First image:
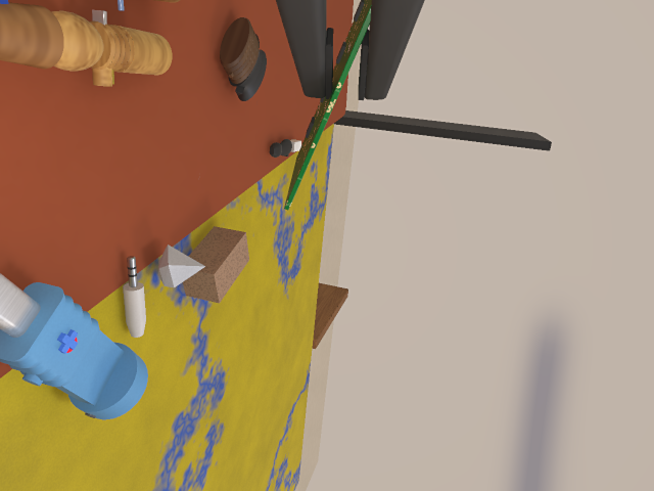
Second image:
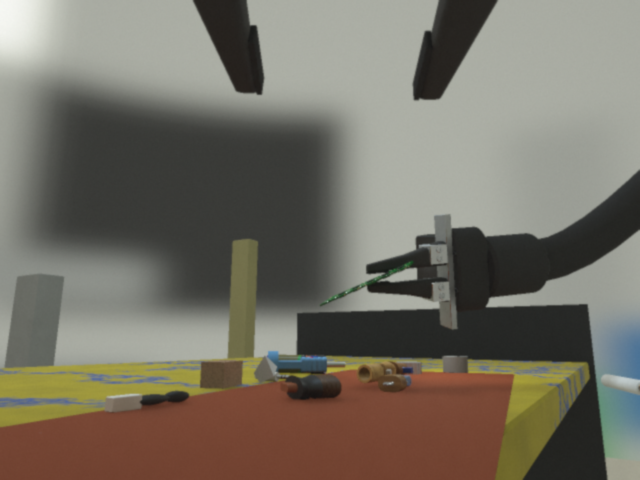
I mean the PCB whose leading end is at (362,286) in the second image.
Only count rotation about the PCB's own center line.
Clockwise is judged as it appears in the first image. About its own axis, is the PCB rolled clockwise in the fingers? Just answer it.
yes
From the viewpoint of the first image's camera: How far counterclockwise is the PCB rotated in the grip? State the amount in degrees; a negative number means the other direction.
-22
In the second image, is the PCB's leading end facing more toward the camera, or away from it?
toward
